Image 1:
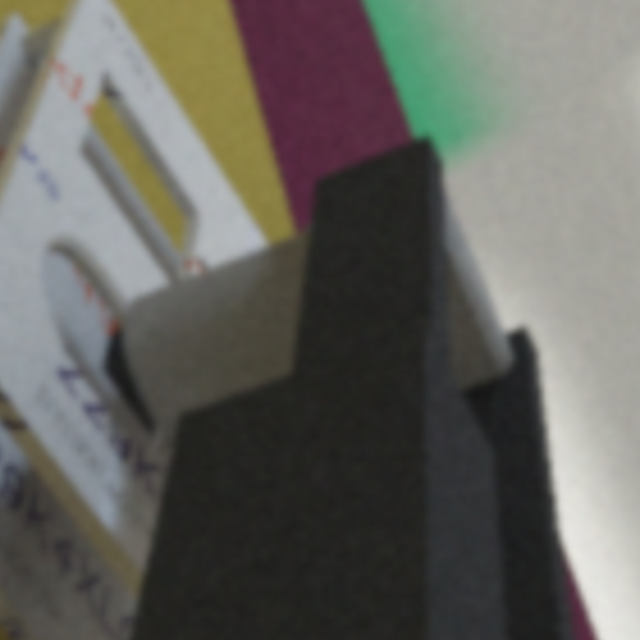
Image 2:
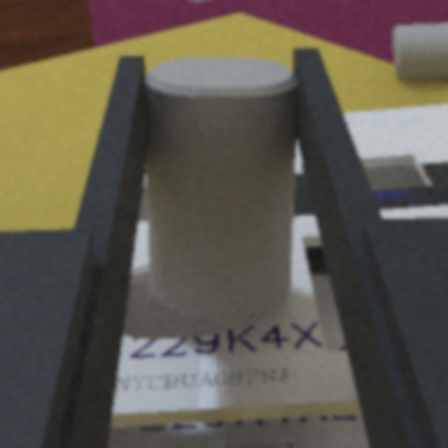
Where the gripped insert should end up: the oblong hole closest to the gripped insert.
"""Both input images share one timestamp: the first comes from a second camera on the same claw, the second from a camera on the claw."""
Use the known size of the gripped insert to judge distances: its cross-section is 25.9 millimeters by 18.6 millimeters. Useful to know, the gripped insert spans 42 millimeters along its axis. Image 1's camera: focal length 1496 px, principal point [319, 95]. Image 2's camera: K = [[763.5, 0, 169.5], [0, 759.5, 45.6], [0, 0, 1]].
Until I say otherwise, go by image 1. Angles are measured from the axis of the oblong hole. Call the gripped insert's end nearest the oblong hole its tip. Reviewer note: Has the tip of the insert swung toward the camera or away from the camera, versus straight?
The tip has swung 4.0° toward the camera.
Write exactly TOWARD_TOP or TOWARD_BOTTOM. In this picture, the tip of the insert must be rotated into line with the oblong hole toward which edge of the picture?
TOWARD_BOTTOM
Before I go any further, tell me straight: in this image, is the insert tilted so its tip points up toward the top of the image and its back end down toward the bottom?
Yes
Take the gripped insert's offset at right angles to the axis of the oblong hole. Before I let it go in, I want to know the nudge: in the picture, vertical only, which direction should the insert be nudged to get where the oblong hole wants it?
Up
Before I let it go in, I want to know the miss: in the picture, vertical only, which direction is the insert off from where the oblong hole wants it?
Down
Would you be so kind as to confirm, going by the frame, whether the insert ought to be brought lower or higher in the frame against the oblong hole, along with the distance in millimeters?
Higher, 8.4 mm
